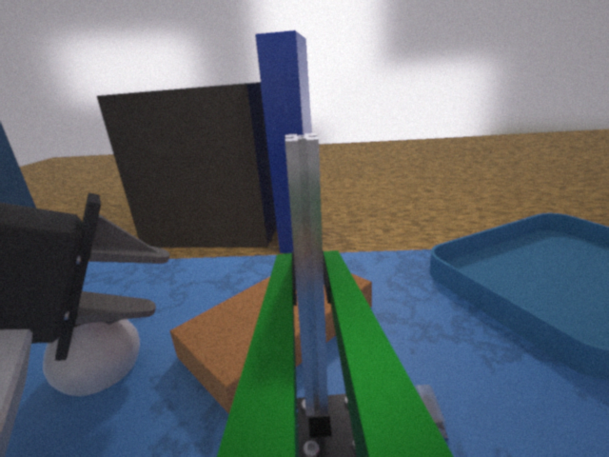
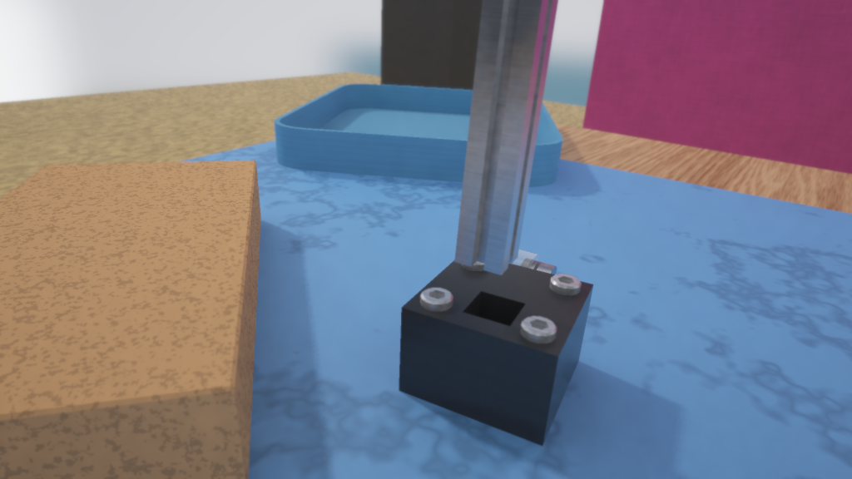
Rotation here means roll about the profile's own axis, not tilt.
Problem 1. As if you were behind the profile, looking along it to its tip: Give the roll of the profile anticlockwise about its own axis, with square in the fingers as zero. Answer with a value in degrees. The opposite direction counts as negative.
0
